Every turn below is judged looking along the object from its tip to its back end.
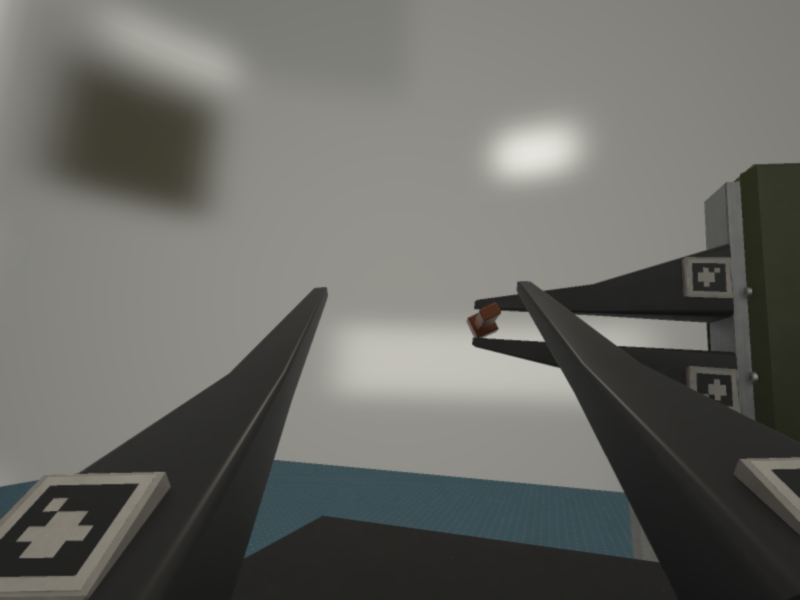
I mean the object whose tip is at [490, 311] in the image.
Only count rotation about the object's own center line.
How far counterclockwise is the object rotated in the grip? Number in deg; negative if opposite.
28.6

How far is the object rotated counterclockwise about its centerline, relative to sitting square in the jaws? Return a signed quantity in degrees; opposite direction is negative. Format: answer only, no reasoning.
28.6
